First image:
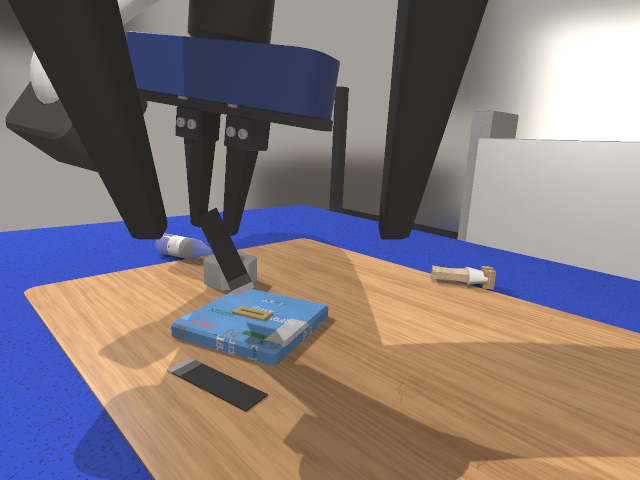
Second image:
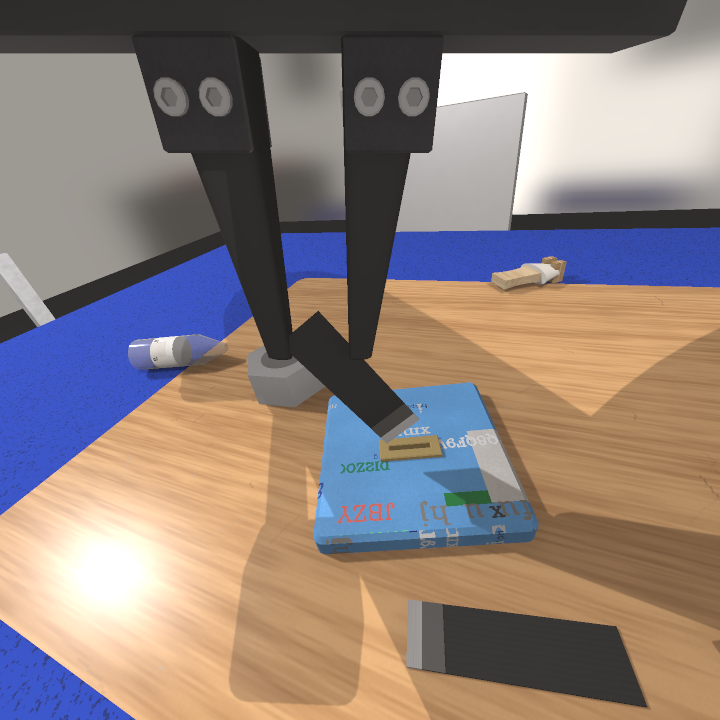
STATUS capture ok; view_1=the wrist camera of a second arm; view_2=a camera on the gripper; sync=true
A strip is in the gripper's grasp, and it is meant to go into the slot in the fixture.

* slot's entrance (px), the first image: [252, 311]
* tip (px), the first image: [244, 292]
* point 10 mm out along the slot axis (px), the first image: [252, 297]
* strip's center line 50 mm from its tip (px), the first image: [210, 220]
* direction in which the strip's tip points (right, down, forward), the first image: [0.43, 0.90, 0.01]
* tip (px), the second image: [402, 431]
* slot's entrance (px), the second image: [409, 446]
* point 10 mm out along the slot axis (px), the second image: [408, 429]
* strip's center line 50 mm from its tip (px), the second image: [310, 339]
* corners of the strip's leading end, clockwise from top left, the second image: [386, 442], [418, 418], [419, 419], [386, 443]
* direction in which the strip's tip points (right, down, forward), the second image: [0.61, 0.65, 0.45]
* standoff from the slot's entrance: 15 mm
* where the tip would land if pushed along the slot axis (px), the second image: [404, 456]
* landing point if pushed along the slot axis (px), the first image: [244, 313]
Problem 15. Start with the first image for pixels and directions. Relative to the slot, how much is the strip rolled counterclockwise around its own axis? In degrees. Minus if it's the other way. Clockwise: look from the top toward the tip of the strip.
+13
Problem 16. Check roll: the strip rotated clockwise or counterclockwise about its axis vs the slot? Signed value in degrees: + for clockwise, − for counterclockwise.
-13
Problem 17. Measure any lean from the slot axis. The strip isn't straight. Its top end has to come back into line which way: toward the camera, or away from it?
toward
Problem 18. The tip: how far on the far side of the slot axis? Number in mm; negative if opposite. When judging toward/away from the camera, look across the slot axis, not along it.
-3
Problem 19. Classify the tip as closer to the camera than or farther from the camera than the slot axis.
closer
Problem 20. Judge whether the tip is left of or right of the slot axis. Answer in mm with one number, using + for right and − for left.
-5
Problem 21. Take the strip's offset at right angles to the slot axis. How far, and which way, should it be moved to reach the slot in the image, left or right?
5 mm right
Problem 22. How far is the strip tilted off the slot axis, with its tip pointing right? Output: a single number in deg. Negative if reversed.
+25
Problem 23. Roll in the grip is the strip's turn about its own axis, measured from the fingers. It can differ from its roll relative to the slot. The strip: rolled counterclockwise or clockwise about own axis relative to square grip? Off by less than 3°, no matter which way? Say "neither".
counterclockwise
